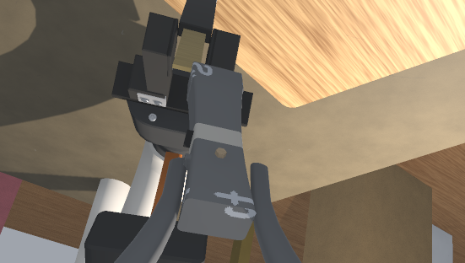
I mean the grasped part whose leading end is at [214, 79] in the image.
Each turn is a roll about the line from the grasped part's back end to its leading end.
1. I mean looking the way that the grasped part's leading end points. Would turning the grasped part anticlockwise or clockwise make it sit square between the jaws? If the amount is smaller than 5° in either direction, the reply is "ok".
Anticlockwise
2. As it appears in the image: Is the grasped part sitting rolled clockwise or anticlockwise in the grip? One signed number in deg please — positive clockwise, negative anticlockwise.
11.9
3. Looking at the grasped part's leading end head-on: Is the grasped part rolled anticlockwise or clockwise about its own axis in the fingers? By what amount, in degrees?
Anticlockwise, 11.9°
